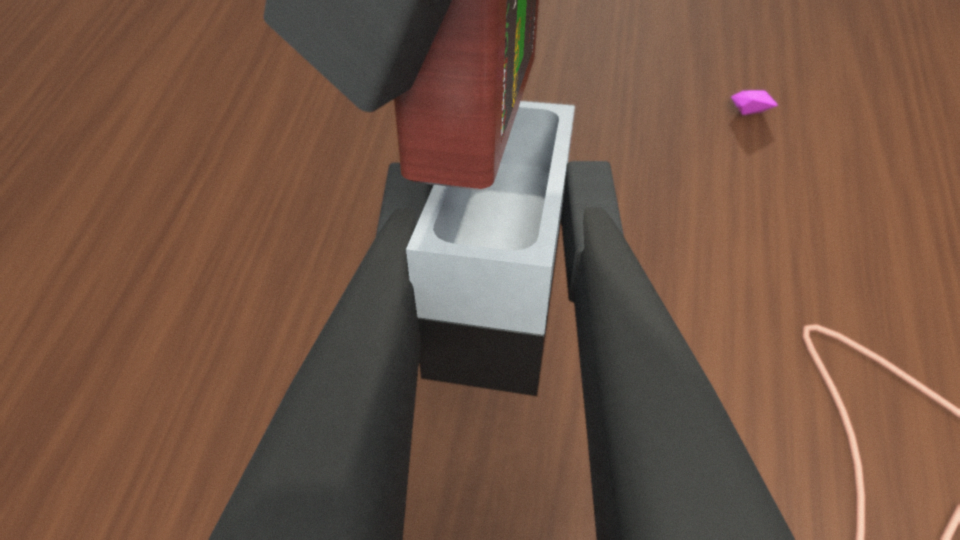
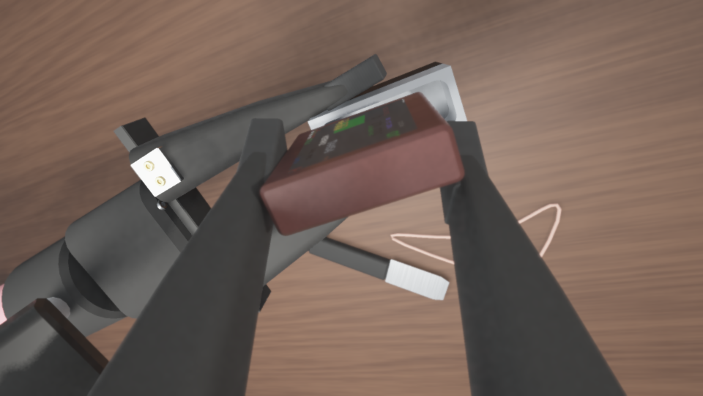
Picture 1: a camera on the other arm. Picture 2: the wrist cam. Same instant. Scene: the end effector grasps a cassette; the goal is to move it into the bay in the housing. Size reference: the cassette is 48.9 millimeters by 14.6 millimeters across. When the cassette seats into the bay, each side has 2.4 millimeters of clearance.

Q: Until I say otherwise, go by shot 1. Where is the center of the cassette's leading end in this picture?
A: (477, 112)
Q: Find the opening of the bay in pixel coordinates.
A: (504, 165)
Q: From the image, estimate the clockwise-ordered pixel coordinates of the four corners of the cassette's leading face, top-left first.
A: (472, 56), (528, 62), (484, 191), (408, 181)
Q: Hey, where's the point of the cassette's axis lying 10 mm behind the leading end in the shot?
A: (477, 59)
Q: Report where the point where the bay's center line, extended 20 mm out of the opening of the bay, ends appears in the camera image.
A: (506, 74)
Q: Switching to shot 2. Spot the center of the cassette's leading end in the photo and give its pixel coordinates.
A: (363, 131)
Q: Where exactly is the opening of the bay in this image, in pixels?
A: (388, 124)
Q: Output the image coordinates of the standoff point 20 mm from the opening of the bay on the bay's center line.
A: (391, 134)
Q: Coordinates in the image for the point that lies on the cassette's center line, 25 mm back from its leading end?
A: (362, 149)
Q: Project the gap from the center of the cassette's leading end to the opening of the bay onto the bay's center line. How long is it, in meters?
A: 0.0164 m
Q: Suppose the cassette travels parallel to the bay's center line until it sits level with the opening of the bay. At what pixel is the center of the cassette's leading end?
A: (363, 123)
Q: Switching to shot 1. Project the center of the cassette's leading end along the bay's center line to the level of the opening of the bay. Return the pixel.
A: (477, 187)
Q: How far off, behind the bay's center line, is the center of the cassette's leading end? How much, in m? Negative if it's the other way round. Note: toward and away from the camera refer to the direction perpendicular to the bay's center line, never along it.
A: -0.0083
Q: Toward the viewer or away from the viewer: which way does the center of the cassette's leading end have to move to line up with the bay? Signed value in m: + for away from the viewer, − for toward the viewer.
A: 0.0083
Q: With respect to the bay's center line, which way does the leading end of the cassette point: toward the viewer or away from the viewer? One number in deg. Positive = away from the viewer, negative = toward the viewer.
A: 1
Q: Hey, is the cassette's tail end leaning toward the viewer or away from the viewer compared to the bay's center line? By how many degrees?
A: 1 deg toward
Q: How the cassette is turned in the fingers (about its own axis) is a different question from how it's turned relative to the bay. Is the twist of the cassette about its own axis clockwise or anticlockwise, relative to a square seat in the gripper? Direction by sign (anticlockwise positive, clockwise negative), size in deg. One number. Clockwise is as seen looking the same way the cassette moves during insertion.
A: 21
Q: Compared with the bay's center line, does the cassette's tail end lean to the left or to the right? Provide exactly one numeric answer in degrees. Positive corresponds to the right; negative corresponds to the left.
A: 1
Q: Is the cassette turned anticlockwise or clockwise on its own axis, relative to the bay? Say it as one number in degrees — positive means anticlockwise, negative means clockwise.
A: -1
